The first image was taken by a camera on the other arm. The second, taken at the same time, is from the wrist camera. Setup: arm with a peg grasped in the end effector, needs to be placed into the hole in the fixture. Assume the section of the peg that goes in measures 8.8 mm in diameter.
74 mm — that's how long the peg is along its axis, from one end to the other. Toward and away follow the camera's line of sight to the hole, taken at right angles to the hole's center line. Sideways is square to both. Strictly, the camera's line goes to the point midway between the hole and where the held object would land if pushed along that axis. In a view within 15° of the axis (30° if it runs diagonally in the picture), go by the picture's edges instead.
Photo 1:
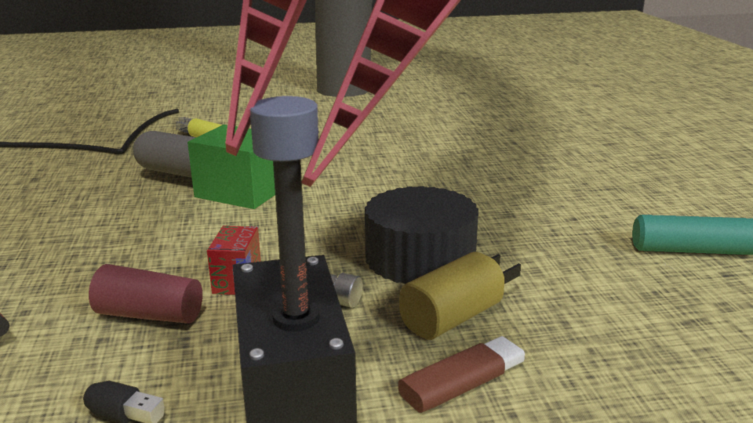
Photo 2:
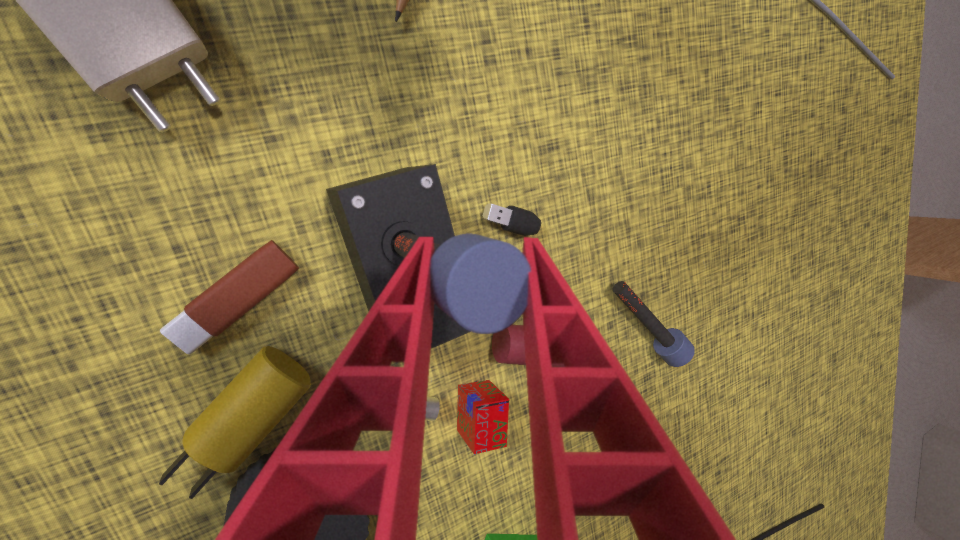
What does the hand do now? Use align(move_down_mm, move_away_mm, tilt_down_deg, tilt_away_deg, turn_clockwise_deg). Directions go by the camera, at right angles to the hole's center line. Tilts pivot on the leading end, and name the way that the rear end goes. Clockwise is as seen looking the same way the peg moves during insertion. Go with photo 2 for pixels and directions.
align(0.1, 0.0, 0, 0, 0)
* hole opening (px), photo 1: (295, 311)
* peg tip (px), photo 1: (295, 308)
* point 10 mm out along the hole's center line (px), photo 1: (294, 286)
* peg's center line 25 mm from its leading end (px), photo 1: (291, 245)
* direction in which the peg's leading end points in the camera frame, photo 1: [0.00, 0.91, 0.42]
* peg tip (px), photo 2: (405, 244)
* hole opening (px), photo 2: (405, 244)
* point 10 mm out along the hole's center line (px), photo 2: (412, 247)
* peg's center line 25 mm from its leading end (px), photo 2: (425, 254)
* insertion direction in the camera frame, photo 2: [-0.41, -0.18, 0.89]
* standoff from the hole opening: 1.2 mm
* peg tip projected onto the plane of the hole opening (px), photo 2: (405, 243)
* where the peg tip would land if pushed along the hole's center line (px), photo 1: (295, 311)
